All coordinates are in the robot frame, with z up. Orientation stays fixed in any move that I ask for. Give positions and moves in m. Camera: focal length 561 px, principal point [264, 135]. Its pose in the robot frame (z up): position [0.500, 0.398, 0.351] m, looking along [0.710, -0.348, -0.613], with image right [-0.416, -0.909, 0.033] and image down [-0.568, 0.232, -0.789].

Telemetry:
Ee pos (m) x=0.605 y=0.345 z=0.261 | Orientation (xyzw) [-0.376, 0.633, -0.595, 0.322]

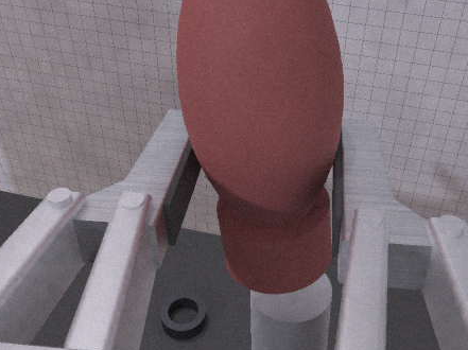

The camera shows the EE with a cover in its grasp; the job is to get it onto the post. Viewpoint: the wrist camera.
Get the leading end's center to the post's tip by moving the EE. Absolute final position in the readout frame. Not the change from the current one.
x=0.603 y=0.341 z=0.245
